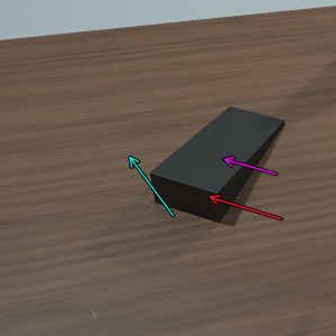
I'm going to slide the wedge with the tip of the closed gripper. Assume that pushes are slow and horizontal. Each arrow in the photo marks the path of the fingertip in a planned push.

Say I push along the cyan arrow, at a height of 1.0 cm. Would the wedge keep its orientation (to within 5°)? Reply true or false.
false
